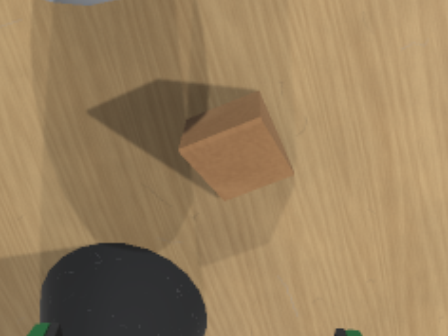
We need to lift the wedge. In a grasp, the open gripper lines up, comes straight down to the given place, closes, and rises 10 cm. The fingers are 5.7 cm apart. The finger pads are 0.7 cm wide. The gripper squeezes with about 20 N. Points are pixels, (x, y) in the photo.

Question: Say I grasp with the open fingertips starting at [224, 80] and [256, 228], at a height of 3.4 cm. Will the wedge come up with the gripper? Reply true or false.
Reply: false
